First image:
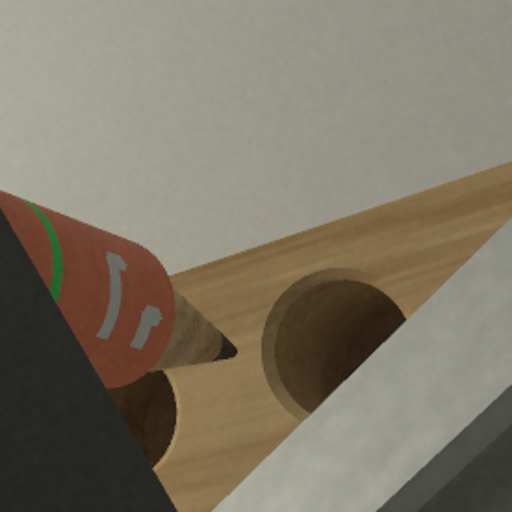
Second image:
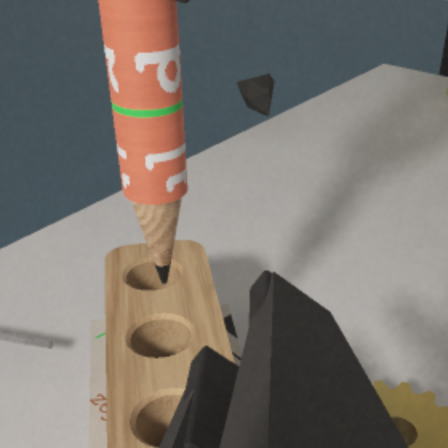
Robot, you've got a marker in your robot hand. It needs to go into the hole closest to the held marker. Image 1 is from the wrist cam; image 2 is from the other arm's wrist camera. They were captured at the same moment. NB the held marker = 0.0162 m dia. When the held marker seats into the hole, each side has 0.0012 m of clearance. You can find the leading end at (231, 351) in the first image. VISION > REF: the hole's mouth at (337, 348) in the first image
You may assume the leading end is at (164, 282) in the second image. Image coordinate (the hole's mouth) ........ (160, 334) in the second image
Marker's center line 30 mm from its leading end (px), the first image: (102, 310)
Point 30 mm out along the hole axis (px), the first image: (231, 309)
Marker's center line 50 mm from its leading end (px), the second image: (148, 107)
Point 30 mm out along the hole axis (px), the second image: (151, 252)
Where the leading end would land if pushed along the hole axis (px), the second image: (170, 343)
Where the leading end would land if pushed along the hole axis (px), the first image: (310, 377)
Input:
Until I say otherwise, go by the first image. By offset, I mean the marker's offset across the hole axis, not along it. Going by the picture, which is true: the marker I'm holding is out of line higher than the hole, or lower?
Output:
lower
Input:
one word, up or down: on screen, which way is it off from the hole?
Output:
down
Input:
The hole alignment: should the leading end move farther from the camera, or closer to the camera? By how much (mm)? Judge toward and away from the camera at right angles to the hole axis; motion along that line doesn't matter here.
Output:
Closer, 2 mm
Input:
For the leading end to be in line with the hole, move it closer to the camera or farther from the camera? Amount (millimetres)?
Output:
Closer, 2 mm
